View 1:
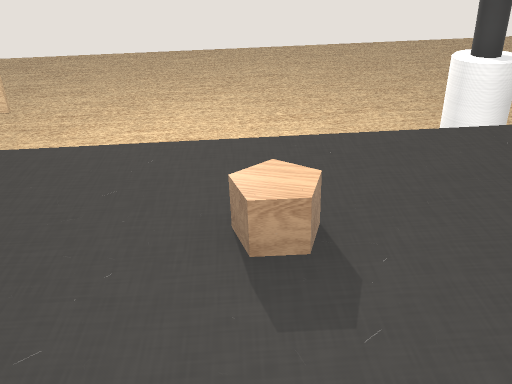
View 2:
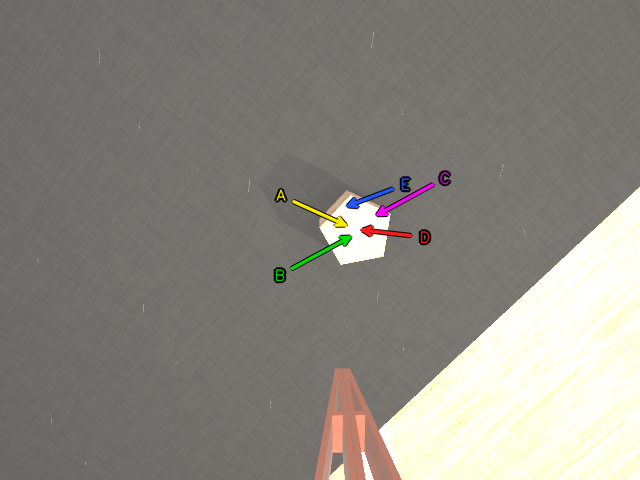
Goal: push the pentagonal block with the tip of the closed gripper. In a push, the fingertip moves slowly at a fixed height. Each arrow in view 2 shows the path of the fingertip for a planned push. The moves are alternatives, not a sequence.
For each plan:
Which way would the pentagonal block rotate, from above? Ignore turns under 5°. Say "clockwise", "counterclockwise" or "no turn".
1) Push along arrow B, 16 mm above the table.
counterclockwise
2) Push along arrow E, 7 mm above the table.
counterclockwise
